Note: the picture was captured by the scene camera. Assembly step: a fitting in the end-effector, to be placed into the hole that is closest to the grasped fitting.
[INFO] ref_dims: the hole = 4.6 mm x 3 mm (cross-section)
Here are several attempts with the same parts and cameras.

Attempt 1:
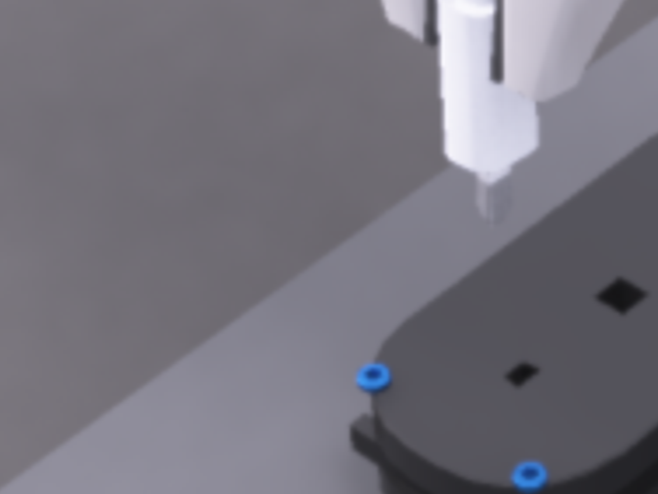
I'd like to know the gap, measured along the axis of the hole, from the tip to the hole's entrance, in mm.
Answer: 25.2 mm

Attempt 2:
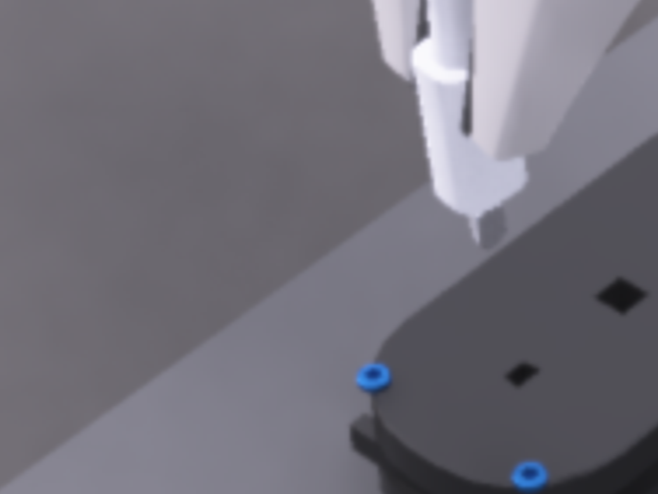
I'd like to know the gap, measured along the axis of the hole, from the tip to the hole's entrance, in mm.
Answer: 20.7 mm

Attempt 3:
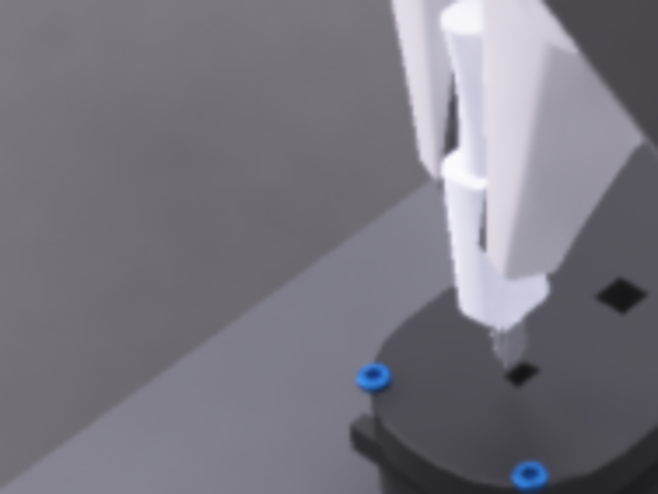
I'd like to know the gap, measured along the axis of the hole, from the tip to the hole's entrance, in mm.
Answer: 3.5 mm

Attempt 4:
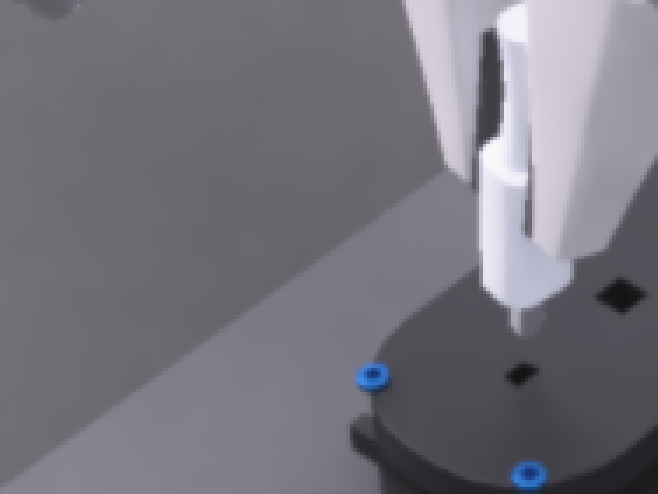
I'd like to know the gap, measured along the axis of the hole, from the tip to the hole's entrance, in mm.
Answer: 4.5 mm

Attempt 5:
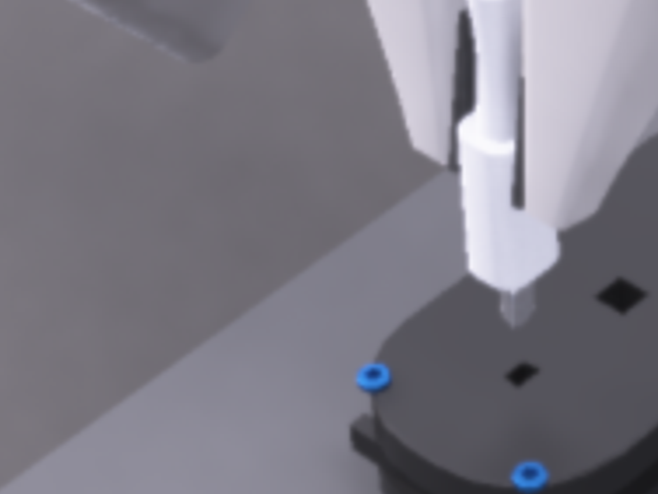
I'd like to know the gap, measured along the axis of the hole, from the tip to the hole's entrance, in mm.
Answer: 9.2 mm

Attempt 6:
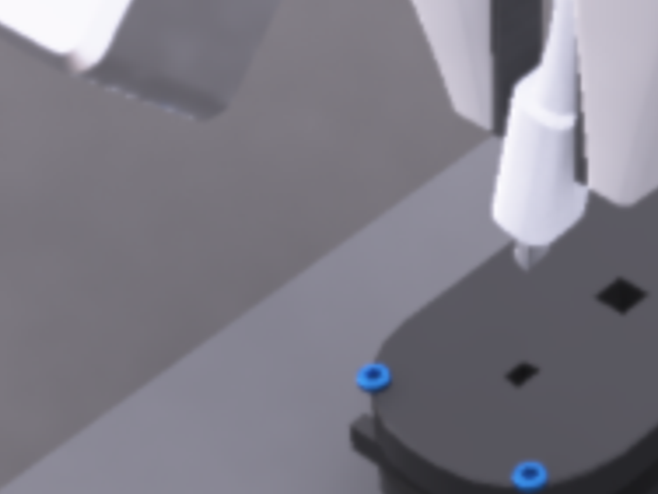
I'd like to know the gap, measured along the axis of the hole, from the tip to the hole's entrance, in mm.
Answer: 21.4 mm

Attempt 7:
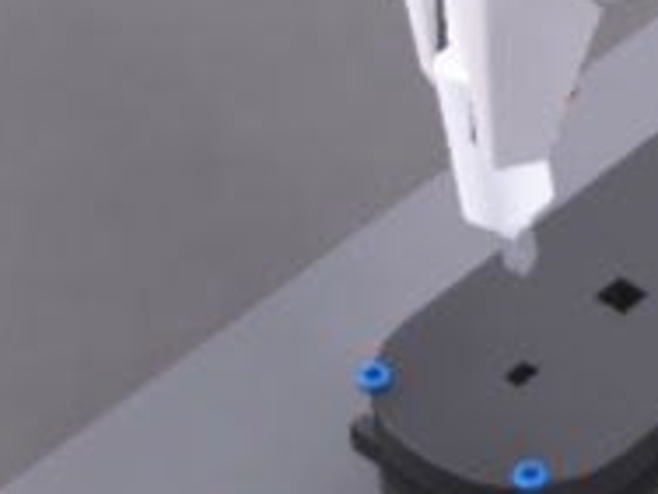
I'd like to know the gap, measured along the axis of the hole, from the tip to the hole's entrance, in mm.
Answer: 17.5 mm

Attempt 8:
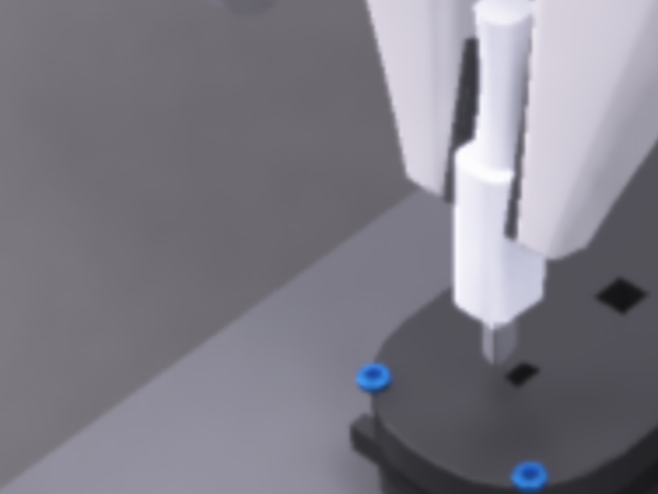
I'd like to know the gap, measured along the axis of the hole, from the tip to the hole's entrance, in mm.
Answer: 1.6 mm
